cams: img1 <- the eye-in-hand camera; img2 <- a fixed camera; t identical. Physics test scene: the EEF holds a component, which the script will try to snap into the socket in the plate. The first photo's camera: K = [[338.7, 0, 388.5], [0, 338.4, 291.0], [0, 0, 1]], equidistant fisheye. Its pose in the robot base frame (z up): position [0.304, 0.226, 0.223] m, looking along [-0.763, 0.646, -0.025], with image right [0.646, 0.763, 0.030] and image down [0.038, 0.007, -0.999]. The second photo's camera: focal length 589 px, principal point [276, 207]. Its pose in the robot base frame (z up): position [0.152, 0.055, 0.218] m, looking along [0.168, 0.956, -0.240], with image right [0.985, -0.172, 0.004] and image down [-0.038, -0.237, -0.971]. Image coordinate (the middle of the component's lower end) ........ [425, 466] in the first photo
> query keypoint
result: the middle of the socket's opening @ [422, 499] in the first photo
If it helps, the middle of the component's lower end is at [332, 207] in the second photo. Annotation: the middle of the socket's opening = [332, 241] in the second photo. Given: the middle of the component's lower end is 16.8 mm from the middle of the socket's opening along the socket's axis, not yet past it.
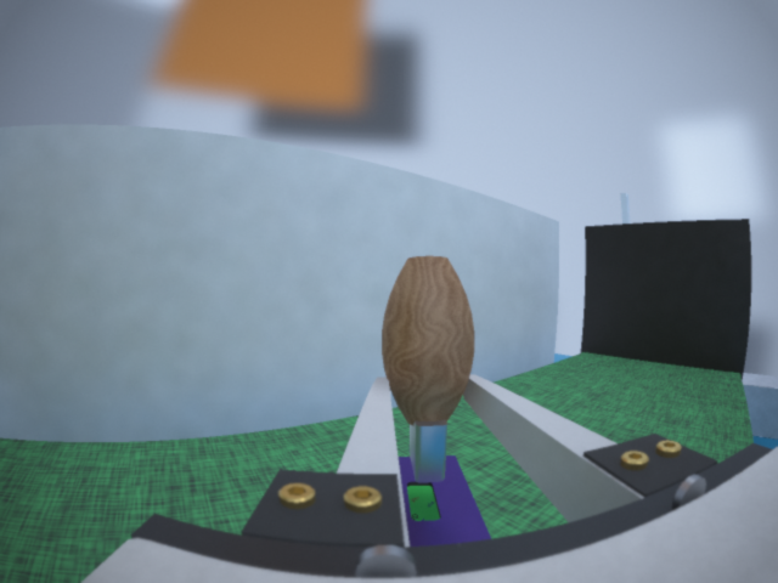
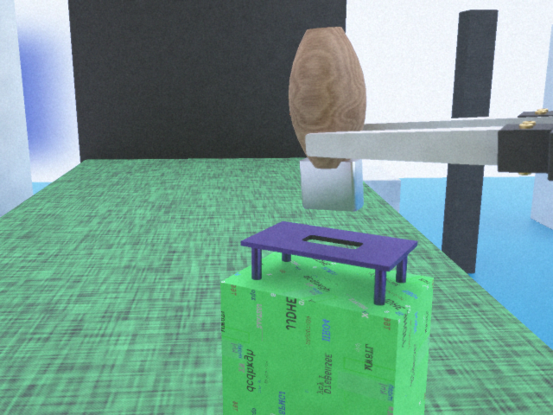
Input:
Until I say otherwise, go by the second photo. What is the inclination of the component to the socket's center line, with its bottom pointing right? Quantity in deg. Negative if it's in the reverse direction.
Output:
4
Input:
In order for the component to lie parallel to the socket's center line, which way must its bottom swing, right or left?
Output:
left
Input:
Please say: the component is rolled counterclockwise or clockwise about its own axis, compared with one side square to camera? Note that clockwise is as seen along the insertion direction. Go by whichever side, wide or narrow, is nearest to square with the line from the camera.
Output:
clockwise
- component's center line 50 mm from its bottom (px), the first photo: [428, 342]
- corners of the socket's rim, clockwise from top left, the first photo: [406, 481], [431, 481], [441, 519], [411, 521]
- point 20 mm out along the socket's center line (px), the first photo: [426, 459]
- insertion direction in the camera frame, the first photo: [-0.03, 1.00, 0.02]
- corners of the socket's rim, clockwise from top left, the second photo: [300, 240], [310, 234], [364, 243], [355, 249]
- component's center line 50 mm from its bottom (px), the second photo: [327, 99]
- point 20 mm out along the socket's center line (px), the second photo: [333, 200]
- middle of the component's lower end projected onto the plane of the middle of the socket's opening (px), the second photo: [331, 241]
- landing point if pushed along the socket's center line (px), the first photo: [422, 499]
